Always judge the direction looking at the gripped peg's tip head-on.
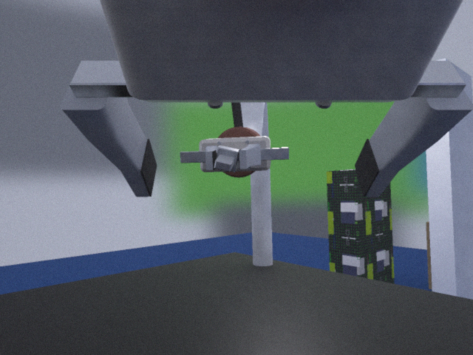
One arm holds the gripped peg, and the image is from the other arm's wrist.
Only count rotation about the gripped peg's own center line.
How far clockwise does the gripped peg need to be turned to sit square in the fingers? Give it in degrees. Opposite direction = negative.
-15
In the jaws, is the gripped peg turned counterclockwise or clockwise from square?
Clockwise
